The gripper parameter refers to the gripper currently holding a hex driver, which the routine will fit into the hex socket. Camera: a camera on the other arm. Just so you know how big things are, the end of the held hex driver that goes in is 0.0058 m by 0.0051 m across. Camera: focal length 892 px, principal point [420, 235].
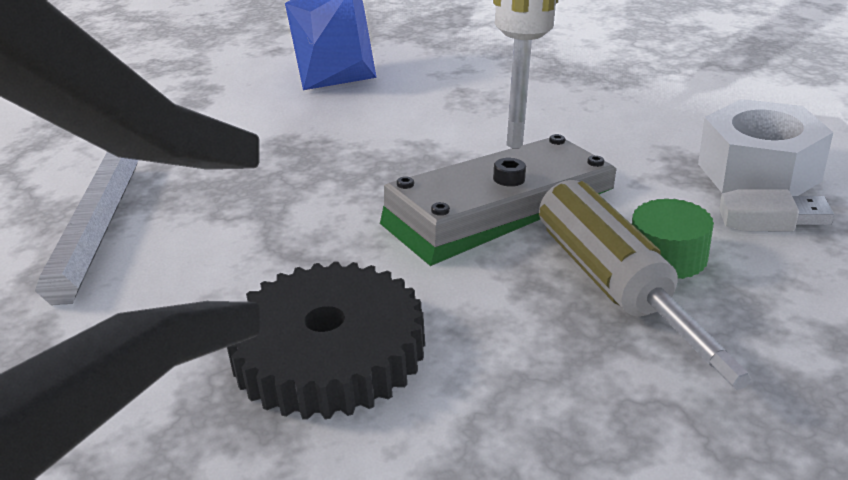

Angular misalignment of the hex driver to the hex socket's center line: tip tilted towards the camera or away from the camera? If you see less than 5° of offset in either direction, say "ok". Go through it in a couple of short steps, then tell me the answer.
If it were straight, the hex driver would be seen about 65° from end-on
It's seen about 65° from end-on
Its tail end leans 65 - 65 = 0°
=> ok
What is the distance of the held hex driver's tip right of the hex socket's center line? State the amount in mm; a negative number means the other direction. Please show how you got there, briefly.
Tip at [514, 145], hex socket at [510, 164]
Gap along the axis ≈ 7.0 mm
Pushed straight in, it lands at [513, 163]
Its miss has a component of 3.1 px right
Scale that way ≈ 2.85 px/mm
Offset = 3.1 / 2.85 = 1.1 mm
=> 1.1
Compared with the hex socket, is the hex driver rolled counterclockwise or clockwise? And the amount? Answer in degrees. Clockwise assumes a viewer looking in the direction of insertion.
Hard to tell from this view: probably between 17° clockwise and 11° counterclockwise. I'd look again from closer, or from another side.
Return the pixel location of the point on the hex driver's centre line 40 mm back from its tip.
[523, 34]
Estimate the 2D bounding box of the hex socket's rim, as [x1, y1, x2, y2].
[501, 160, 519, 167]
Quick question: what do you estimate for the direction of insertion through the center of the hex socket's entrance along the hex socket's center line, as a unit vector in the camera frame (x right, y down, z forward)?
[-0.02, 0.86, 0.52]
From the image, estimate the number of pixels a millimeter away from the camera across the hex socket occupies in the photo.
1.3
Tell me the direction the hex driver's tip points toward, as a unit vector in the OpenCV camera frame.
[-0.02, 0.86, 0.52]
